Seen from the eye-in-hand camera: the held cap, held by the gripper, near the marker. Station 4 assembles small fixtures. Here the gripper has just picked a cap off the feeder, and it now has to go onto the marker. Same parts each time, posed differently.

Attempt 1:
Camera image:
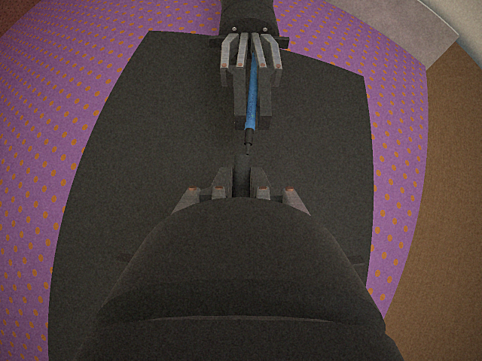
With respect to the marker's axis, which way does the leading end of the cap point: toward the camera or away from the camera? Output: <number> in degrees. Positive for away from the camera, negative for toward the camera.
-5
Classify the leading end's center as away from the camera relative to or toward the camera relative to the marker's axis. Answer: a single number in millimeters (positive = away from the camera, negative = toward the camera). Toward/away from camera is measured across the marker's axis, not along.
+0.2
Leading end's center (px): [242, 156]
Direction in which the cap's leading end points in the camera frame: [0.01, -0.98, 0.21]

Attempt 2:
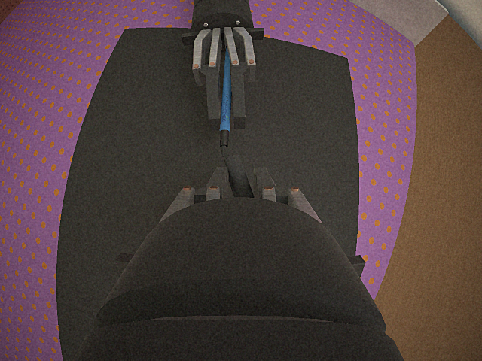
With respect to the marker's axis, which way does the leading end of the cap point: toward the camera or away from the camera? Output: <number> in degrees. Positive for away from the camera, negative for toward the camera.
0
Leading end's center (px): [231, 157]
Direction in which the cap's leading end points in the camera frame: [-0.32, -0.93, 0.18]

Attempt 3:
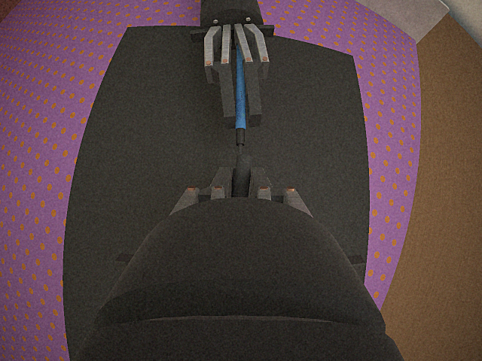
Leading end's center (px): [244, 156]
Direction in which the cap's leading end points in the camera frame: [0.13, -0.97, 0.21]

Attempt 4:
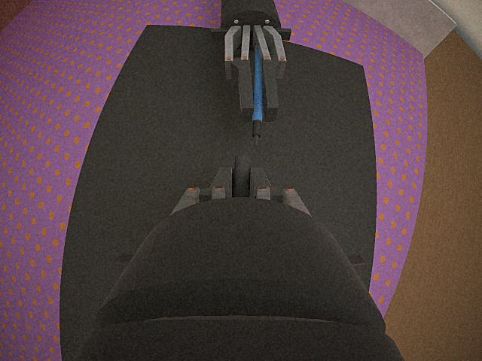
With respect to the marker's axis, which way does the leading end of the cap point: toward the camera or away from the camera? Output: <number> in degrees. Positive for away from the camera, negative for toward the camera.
-4
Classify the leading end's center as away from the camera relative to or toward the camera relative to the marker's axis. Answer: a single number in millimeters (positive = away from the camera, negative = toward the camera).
-0.5
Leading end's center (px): [243, 156]
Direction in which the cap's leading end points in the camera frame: [0.05, -0.98, 0.19]

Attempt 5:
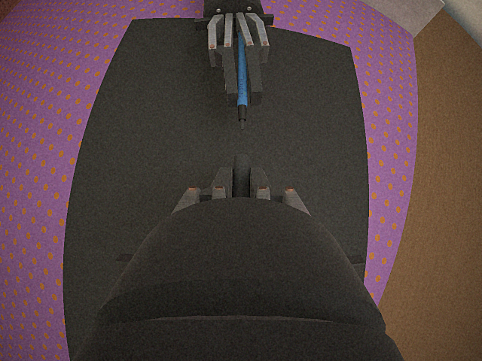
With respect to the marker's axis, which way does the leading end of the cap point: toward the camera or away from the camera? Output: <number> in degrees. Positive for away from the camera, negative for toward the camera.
0
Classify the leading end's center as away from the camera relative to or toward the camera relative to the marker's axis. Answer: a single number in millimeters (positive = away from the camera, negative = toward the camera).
0.0
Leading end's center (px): [242, 156]
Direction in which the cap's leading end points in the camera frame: [0.01, -0.98, 0.21]
